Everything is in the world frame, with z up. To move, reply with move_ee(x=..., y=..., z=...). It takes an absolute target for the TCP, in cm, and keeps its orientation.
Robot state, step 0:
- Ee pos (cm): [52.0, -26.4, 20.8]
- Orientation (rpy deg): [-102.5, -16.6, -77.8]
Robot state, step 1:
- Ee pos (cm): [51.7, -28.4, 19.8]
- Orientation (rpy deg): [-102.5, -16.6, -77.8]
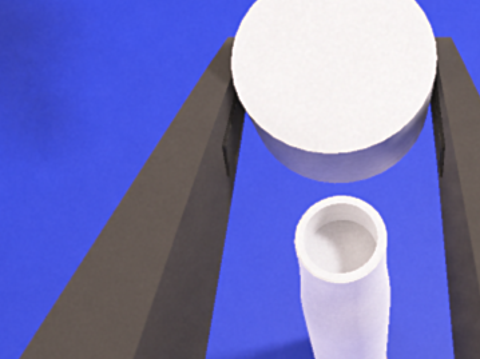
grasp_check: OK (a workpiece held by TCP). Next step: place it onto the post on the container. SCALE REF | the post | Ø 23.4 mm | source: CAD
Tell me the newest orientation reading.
[-102.5, -16.6, -77.8]
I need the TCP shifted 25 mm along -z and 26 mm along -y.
move_ee(x=51.7, y=-31.0, z=17.3)
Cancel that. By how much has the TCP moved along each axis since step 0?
[-0.3, -2.0, -1.0]
